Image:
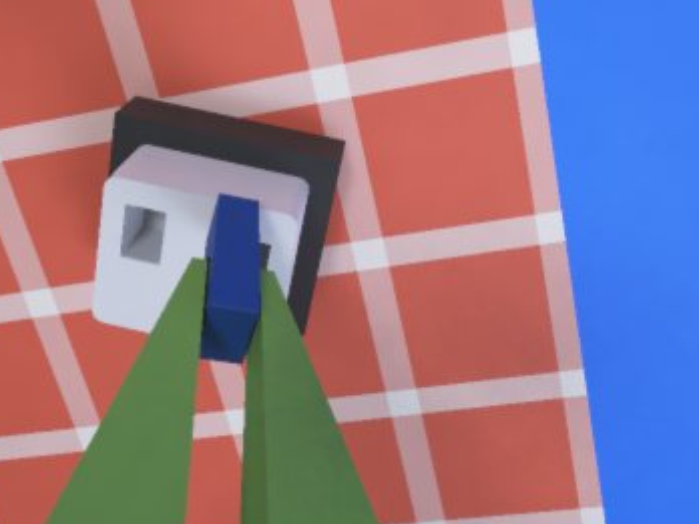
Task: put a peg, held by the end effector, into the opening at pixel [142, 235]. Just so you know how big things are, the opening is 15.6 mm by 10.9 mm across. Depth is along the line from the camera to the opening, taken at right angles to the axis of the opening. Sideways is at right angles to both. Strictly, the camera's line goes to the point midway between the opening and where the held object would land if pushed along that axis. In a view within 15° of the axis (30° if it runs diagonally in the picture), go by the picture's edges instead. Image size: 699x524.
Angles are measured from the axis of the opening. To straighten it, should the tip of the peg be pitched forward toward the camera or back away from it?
The tip should be pitched back away from the camera.
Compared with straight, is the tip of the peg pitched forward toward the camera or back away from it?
The tip is pitched forward toward the camera.
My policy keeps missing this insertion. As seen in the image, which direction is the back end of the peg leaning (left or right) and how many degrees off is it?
Right, 14 degrees
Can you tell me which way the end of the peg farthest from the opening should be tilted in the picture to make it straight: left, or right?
Left
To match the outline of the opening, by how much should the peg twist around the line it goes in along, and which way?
Anticlockwise, 6°.
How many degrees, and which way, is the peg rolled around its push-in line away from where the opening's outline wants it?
6° clockwise.
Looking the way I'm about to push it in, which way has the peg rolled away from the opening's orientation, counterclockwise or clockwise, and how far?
Clockwise, 6°.
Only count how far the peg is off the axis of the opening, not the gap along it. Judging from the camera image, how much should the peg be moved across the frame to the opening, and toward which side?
18 mm toward the left
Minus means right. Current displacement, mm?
-18 mm
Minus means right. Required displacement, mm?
18 mm
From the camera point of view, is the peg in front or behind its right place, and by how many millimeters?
In front, 19 mm
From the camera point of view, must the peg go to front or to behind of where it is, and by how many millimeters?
To behind, 19 mm
